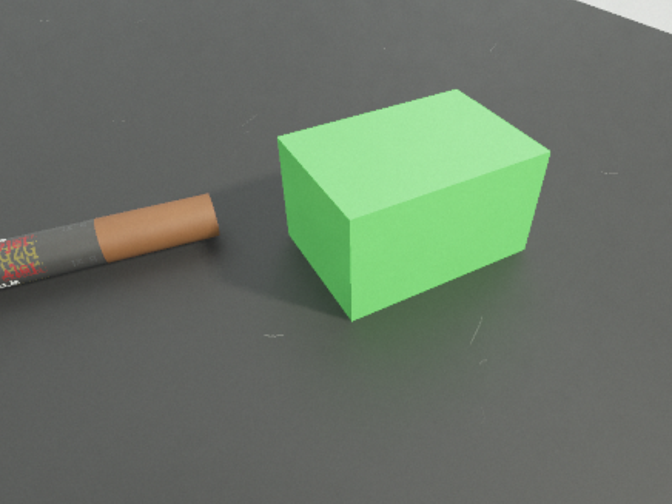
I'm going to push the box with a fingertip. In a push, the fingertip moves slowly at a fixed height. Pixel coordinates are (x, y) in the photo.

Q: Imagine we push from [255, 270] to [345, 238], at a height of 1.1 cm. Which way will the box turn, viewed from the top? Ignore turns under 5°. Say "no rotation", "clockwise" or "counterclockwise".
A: no rotation

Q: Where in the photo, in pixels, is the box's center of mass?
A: [408, 196]

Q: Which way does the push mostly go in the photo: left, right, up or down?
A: right
